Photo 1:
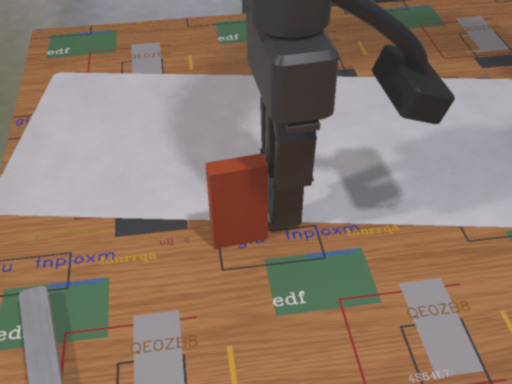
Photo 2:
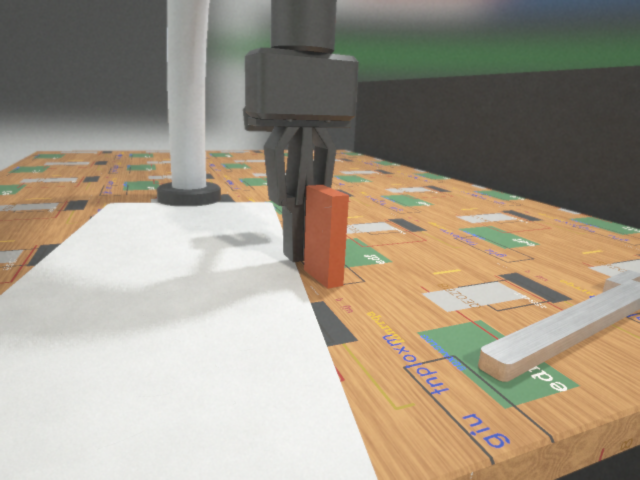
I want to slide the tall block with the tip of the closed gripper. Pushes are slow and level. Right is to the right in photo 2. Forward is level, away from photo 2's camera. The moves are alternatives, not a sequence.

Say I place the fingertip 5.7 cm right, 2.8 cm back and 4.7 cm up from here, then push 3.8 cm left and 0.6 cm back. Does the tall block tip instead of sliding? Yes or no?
Yes

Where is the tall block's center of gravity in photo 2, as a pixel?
(324, 235)

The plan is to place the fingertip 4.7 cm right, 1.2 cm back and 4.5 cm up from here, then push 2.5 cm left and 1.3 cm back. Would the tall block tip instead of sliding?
Yes.
